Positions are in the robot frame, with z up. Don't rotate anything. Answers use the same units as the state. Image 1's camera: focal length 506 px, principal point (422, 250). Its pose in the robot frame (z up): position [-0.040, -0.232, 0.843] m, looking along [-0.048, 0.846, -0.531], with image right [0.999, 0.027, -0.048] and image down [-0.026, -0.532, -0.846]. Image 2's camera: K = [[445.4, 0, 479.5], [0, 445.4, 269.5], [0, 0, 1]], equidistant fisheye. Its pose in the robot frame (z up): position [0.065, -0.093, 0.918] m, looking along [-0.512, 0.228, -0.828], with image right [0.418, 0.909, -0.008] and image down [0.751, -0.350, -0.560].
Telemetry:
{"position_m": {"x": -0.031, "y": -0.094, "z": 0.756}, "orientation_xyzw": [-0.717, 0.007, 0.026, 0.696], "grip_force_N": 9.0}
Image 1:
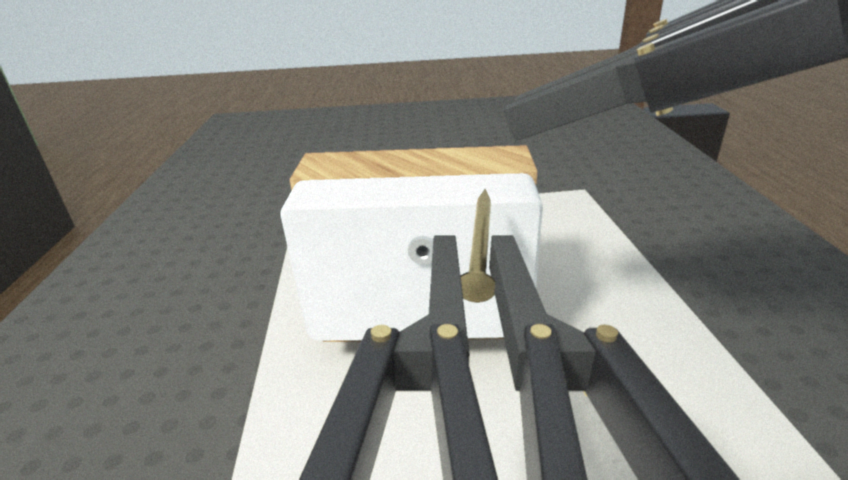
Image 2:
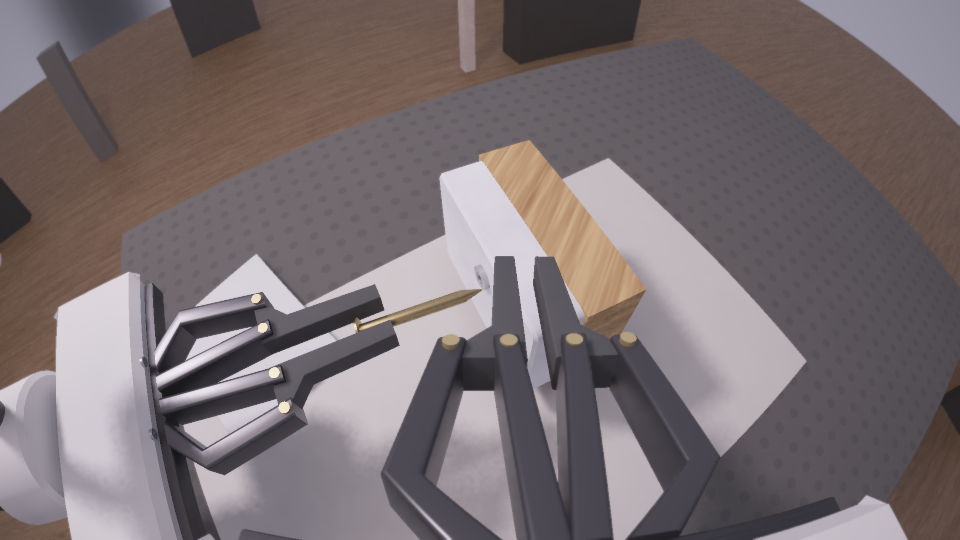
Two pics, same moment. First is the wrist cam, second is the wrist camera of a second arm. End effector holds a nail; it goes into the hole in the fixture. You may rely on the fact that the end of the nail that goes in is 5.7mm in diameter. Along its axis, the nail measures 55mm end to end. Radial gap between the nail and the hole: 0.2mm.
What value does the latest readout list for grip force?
9.0 N
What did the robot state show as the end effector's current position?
{"x": -0.031, "y": -0.094, "z": 0.756}
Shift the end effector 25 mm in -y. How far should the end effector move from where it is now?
{"x": 0.000, "y": -0.025, "z": 0.000}
